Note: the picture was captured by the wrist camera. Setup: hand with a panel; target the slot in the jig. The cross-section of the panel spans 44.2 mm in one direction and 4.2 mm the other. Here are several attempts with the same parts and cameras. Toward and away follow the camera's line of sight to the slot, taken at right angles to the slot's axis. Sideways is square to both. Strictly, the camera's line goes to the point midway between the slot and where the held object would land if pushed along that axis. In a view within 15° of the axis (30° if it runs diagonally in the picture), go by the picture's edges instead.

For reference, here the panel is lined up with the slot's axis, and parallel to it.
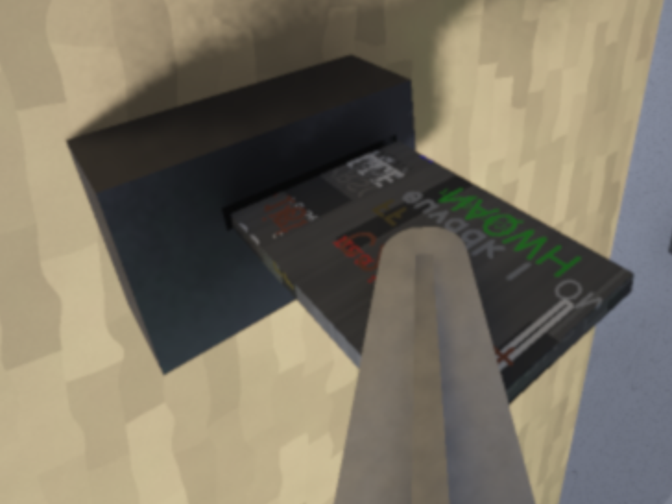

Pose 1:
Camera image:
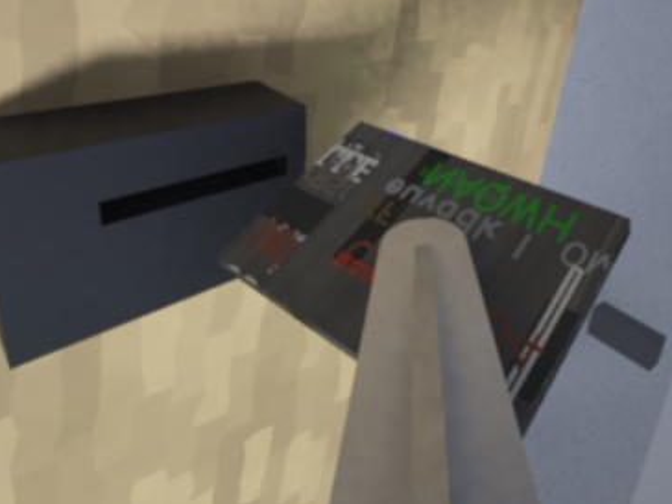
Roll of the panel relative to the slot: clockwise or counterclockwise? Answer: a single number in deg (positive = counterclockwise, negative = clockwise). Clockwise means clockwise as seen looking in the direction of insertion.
26.1

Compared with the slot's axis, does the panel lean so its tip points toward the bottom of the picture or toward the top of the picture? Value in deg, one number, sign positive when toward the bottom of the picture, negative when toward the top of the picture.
6.3

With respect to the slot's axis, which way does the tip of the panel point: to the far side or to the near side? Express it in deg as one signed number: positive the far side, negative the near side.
-4.6

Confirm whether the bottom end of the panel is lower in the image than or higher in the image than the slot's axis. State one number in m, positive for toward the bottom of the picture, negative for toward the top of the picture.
-0.0127

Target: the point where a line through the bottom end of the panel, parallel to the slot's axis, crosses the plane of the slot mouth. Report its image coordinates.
[239, 147]
